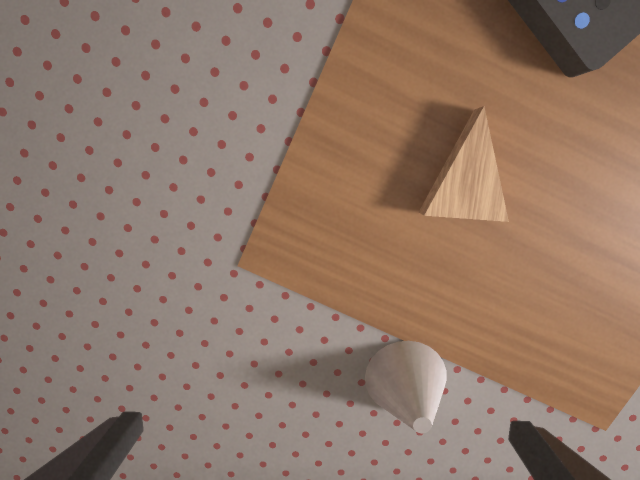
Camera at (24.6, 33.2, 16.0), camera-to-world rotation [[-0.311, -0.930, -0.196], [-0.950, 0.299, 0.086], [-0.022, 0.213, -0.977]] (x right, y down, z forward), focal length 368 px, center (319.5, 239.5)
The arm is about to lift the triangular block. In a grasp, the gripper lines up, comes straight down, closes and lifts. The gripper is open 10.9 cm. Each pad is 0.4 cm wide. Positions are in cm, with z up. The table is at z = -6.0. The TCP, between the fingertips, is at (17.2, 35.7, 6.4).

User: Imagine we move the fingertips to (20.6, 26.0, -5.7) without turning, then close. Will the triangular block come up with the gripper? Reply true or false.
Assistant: true
